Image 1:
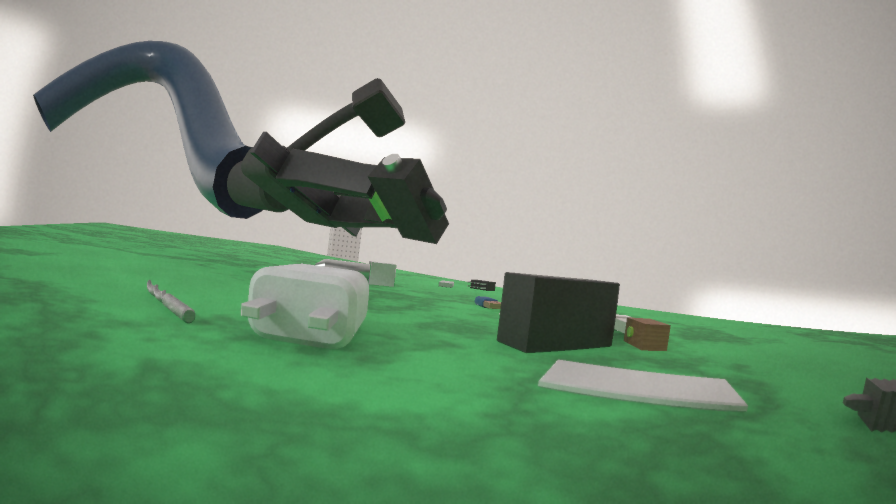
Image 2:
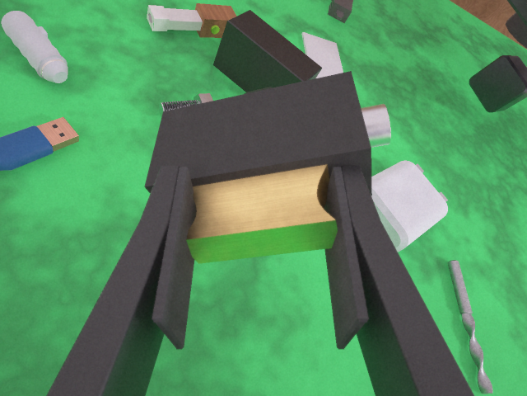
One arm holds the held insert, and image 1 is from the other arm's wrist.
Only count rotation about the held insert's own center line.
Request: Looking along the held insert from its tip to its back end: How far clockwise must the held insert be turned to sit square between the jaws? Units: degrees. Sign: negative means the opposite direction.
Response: -15
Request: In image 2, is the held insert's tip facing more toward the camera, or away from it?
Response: away
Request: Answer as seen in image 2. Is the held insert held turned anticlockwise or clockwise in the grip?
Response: anticlockwise
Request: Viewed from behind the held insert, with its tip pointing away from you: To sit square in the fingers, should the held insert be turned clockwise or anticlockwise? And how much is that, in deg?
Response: 15° clockwise
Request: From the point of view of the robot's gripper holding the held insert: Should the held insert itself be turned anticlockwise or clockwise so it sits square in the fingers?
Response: clockwise
